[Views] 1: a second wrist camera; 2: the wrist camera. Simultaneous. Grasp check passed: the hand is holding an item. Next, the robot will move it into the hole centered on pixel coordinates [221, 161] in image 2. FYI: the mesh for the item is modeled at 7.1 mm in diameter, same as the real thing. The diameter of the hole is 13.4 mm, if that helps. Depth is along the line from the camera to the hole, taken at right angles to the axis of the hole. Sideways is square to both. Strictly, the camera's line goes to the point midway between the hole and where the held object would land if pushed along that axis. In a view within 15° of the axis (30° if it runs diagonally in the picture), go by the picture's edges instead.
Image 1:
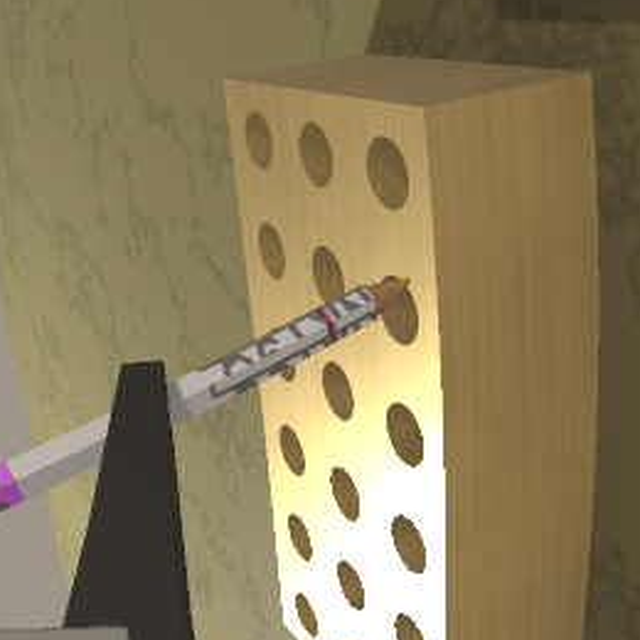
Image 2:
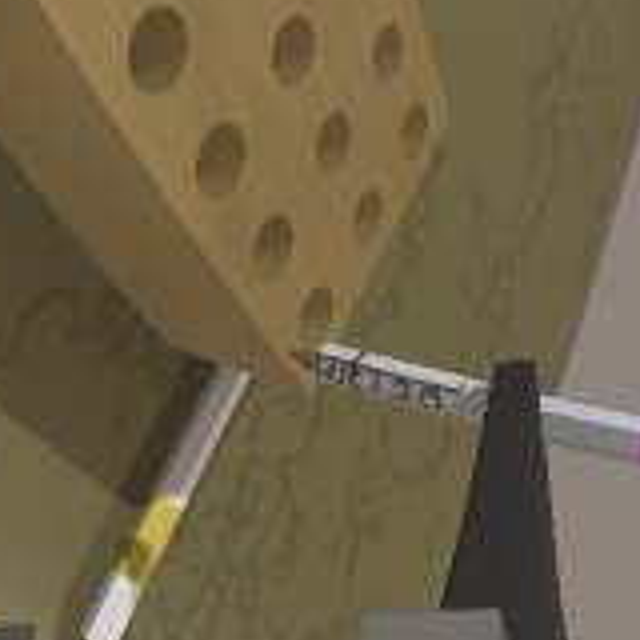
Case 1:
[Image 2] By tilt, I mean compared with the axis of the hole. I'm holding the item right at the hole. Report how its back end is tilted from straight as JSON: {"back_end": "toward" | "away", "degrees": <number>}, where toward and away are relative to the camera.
{"back_end": "toward", "degrees": 11}
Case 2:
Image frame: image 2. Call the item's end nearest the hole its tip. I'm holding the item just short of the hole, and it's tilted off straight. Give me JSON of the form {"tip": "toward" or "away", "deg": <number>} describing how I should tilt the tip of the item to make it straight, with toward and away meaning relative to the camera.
{"tip": "toward", "deg": 11}
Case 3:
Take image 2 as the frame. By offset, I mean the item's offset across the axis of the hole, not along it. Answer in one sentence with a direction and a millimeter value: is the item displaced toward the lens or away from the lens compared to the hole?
It is displaced 27 mm away from the lens.
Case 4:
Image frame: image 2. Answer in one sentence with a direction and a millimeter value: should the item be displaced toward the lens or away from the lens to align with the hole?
It should be displaced 27 mm toward the lens.
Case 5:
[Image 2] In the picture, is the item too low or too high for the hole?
It's too low in the picture.
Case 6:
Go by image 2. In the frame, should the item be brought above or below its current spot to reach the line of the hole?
Above
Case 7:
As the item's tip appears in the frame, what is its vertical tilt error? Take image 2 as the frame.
Tip tilted down
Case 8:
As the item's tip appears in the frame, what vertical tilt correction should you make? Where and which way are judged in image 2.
Tip tilted up
